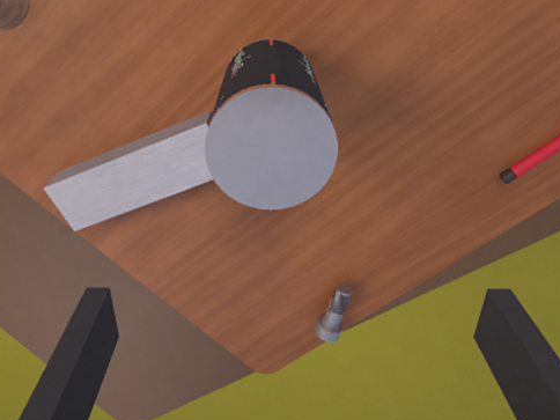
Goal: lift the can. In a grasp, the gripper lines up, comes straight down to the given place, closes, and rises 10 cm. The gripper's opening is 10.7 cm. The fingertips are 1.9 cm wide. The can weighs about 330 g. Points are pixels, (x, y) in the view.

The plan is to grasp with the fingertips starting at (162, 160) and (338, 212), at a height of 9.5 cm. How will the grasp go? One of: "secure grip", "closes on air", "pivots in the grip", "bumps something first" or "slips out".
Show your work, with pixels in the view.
Way in: clear.
The fingers overlap it by 2.7 cm from their tips.
They meet a corner or a slope.
That's too steep for friction to hold.
Answer: slips out
